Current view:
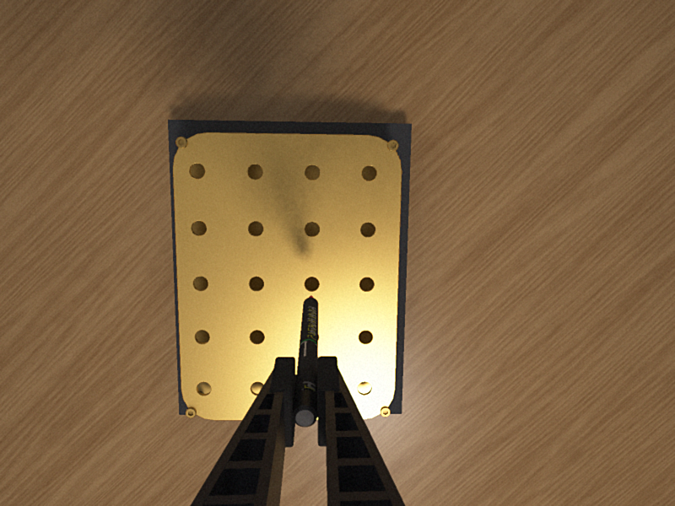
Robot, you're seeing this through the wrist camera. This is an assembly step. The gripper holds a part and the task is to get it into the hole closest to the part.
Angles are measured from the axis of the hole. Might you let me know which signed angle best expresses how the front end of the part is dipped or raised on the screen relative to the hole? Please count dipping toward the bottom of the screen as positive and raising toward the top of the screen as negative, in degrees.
-6°
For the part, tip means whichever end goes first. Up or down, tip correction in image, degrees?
Down 6°
